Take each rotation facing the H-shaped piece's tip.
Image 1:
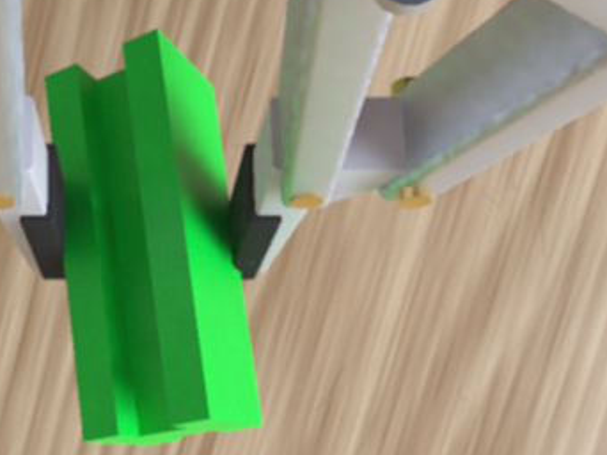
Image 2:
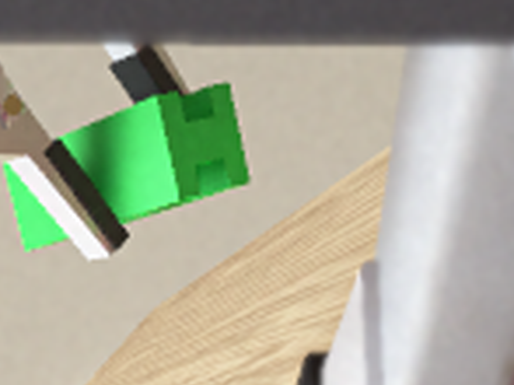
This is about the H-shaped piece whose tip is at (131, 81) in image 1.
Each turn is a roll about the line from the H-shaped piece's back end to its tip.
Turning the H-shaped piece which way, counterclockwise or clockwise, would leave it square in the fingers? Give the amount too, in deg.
Counterclockwise, 29 deg
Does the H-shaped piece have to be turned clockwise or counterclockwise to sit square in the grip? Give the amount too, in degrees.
Counterclockwise, 29 deg
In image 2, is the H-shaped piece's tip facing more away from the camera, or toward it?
Toward
